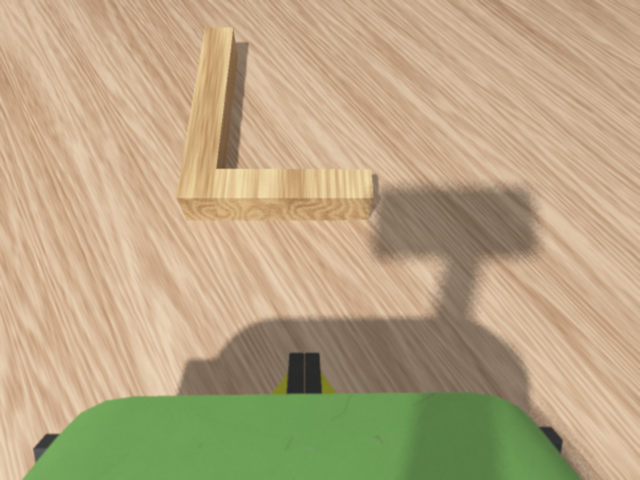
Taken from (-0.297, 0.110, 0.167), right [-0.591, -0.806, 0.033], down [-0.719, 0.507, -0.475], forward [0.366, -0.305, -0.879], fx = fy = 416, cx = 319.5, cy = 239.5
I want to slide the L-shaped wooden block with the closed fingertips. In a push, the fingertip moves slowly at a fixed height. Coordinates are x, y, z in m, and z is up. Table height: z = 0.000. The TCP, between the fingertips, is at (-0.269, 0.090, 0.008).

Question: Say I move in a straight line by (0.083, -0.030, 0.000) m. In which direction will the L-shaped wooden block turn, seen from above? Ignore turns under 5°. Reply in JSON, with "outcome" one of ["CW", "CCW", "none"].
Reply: {"outcome": "none"}
